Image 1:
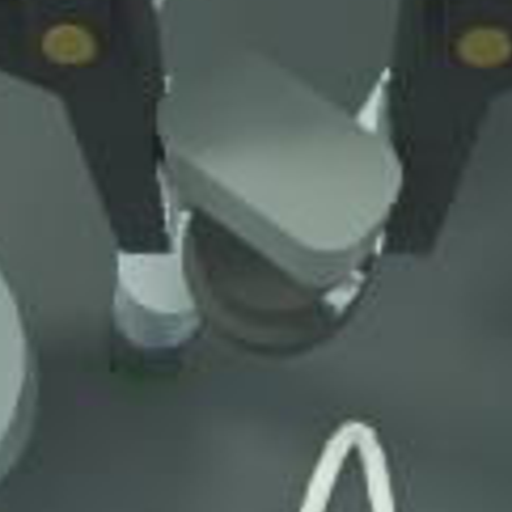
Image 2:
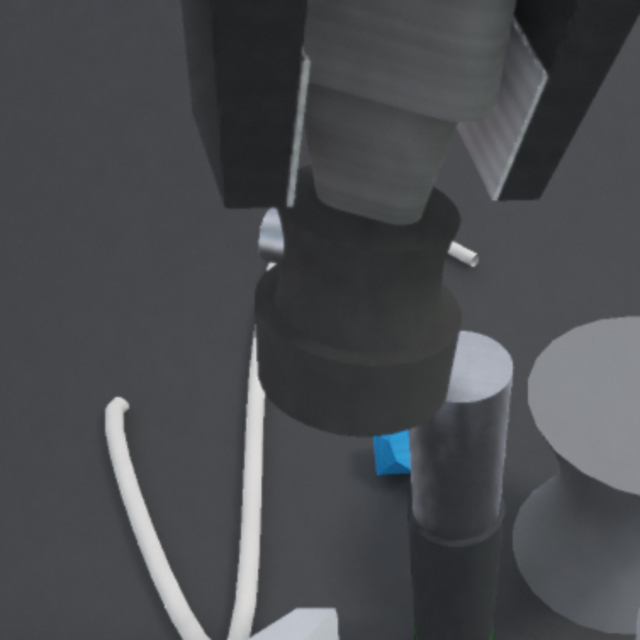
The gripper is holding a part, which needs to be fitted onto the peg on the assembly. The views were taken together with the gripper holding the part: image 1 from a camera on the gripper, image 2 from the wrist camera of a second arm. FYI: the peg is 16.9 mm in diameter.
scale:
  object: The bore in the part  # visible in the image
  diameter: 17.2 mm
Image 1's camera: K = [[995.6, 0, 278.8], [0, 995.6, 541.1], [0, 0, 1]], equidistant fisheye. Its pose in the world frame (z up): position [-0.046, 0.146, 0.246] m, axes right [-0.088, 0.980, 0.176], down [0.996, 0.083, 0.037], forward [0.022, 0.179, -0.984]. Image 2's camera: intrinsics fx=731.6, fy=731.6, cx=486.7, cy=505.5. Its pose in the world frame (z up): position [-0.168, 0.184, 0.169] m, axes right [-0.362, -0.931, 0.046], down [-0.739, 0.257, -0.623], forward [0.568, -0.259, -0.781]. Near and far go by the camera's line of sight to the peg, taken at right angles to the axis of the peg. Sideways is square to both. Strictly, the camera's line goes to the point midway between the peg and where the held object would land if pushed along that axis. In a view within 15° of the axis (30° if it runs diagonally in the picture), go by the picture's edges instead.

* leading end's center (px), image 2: (355, 374)
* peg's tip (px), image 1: (171, 261)
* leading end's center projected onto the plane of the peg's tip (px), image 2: (356, 387)
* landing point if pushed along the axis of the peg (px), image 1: (274, 273)
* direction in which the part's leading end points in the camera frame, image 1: [0.00, -0.04, 1.00]
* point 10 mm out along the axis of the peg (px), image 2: (460, 311)
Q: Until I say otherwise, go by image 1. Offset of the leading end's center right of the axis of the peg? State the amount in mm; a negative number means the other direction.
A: 15
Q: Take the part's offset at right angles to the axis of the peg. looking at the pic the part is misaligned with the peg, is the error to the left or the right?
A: to the right
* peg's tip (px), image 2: (459, 365)
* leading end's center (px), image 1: (276, 269)
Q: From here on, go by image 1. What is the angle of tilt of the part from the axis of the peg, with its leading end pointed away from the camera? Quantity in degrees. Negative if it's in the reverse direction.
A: 5
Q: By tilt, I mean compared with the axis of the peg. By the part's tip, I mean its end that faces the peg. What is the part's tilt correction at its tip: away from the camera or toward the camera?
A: The tip needs 5° toward the camera.
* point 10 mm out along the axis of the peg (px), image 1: (176, 244)
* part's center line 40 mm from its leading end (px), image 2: (380, 80)
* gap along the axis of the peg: 2 mm
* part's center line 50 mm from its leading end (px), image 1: (278, 166)
